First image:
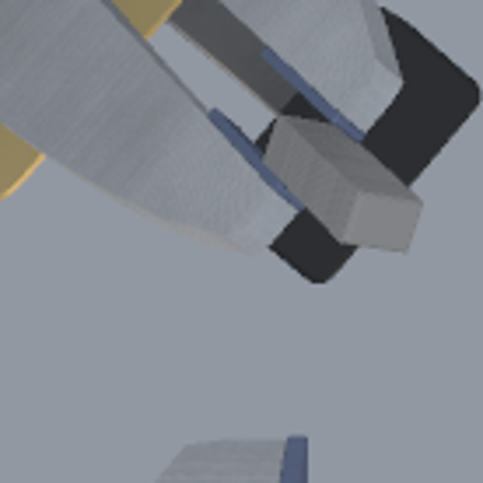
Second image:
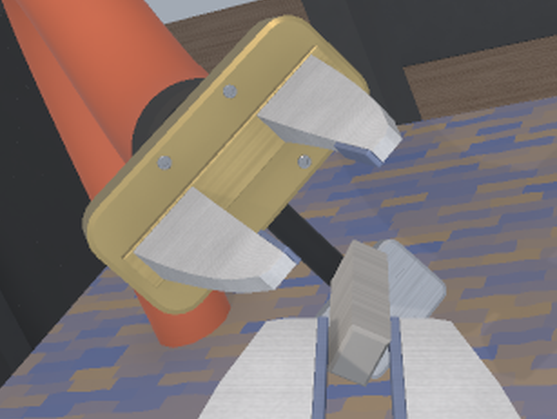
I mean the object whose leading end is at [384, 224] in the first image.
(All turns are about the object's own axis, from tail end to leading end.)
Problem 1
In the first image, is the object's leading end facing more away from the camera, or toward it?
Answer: toward
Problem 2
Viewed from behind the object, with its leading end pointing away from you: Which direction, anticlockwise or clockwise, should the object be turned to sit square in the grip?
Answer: anticlockwise
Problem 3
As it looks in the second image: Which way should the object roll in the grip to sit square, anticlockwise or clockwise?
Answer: anticlockwise
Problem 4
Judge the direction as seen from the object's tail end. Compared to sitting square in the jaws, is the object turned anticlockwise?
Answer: no
